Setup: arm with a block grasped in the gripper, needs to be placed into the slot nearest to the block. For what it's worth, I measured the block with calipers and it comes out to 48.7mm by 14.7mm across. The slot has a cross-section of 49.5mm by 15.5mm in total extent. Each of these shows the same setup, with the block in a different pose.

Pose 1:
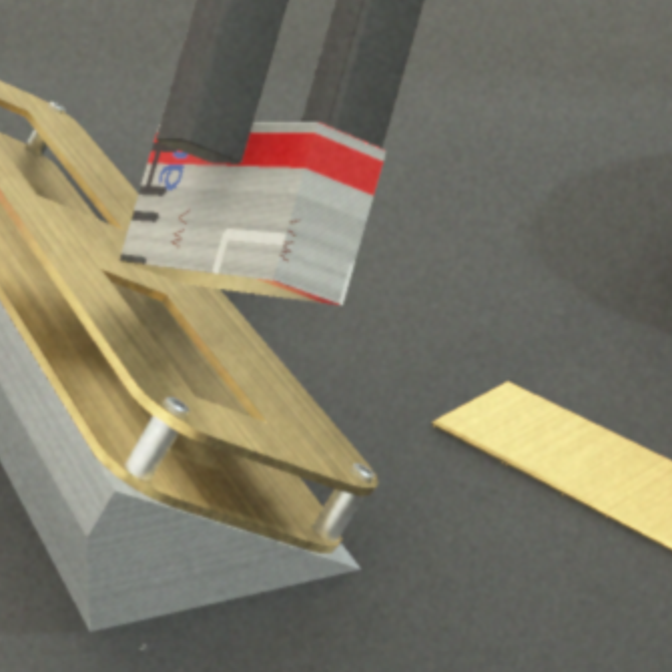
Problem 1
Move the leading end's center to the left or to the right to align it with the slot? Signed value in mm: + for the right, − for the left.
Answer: -1.5

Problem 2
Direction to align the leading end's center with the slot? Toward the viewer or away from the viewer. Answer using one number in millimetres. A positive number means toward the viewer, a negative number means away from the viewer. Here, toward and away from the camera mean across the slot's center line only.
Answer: -6.1

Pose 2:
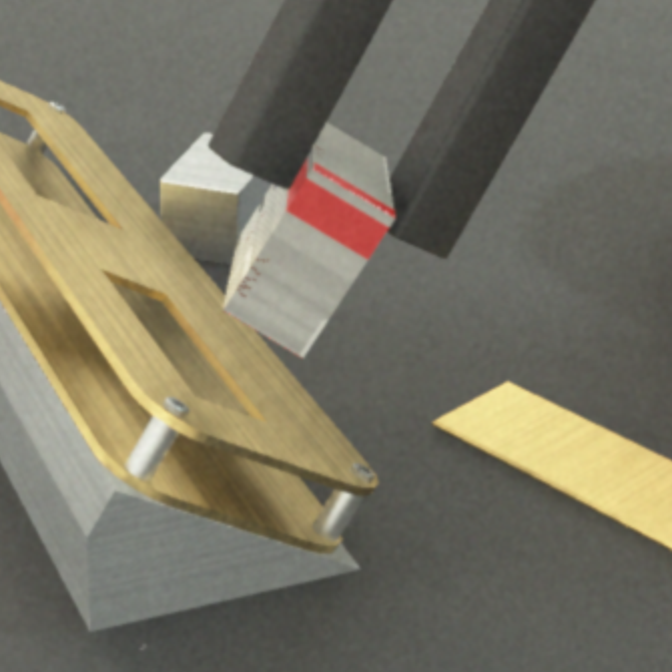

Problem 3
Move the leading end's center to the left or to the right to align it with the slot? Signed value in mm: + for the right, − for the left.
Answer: -9.0

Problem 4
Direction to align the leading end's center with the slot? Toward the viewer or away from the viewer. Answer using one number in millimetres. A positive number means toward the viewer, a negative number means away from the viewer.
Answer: -12.2

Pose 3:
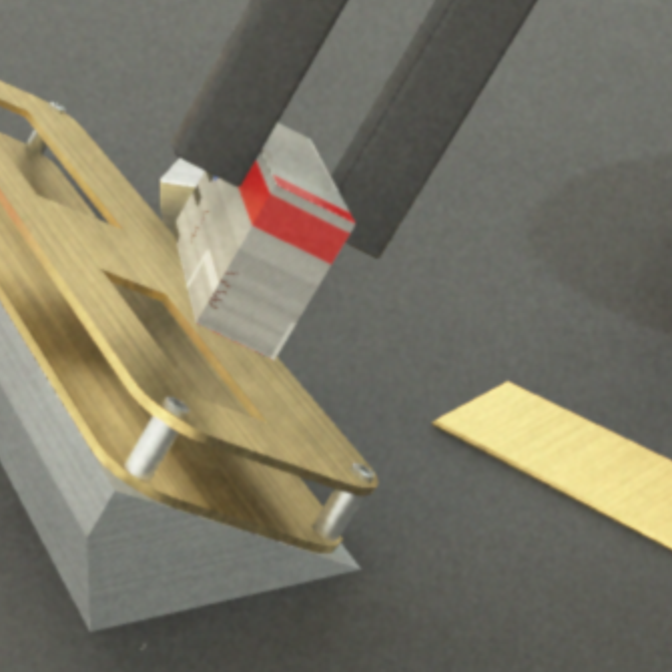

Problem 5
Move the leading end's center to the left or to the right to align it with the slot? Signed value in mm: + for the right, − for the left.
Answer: -1.5

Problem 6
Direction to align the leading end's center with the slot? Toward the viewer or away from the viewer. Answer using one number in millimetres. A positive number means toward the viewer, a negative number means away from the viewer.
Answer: -2.3

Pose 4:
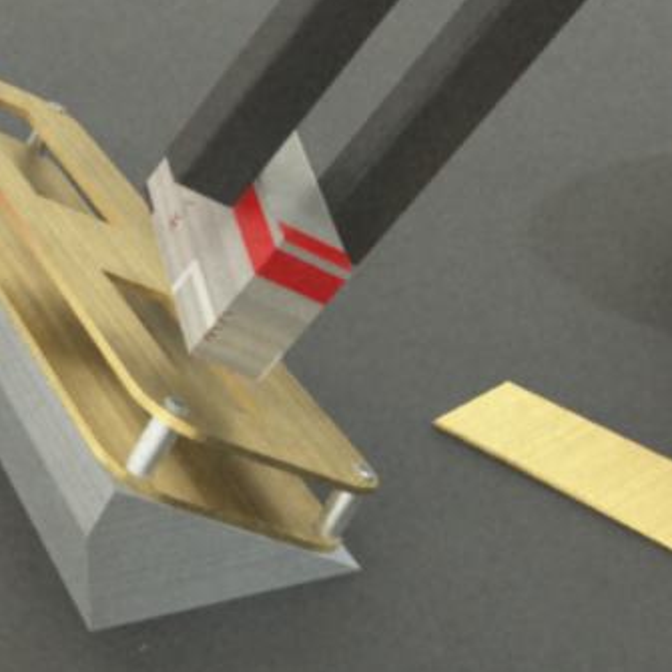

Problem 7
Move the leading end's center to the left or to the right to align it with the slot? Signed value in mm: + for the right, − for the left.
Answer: +2.7

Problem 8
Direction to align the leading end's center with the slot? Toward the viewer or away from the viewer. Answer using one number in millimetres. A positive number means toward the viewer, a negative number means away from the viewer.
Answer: +2.4

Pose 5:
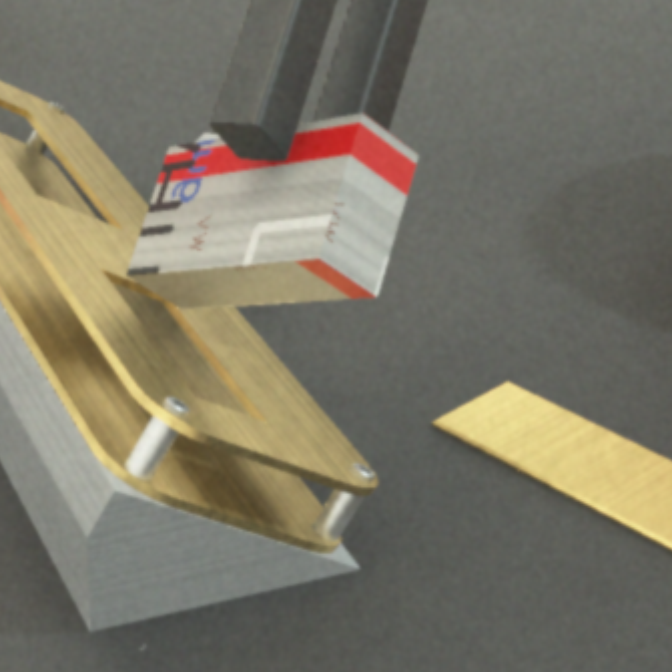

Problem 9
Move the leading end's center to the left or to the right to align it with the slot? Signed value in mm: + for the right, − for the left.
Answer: -5.0

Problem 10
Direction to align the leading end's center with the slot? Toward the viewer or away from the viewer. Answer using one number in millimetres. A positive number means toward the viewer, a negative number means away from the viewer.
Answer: -7.2

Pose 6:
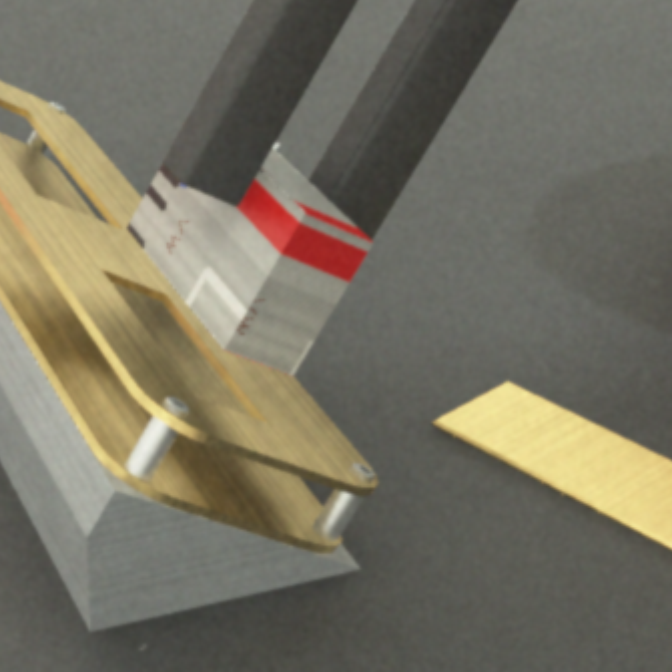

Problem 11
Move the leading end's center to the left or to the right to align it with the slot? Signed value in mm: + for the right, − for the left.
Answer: 0.0

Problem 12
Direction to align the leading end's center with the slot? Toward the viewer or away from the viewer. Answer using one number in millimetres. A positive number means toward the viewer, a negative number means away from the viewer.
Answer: 0.0

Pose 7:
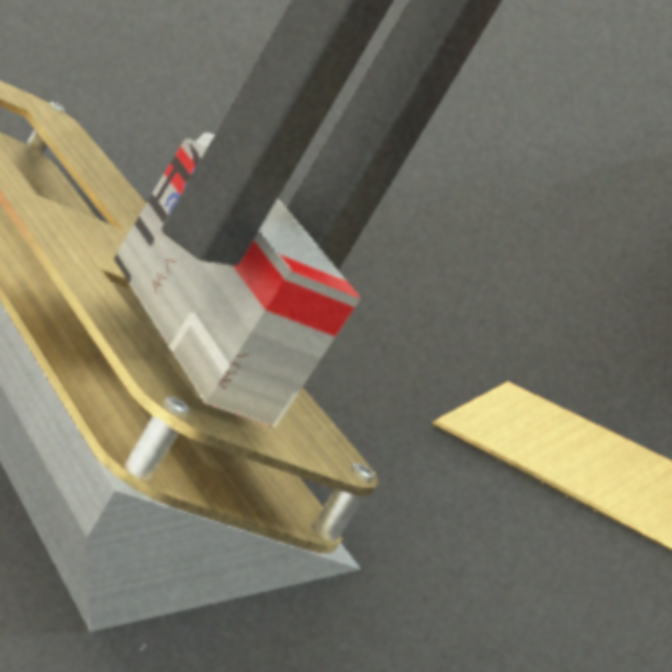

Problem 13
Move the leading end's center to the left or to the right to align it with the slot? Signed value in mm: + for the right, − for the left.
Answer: -1.3

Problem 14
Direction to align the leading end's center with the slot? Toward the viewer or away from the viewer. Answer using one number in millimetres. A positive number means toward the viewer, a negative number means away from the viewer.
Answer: -7.2
